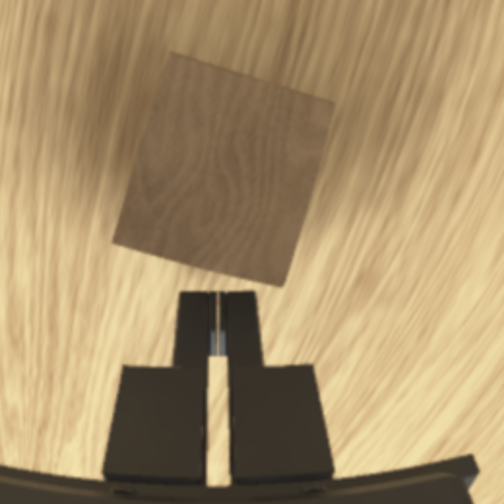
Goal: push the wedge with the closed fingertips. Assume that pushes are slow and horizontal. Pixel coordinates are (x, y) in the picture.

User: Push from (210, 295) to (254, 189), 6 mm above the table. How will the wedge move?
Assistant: It slides, and turns counterclockwise by about 25° (seen from above).
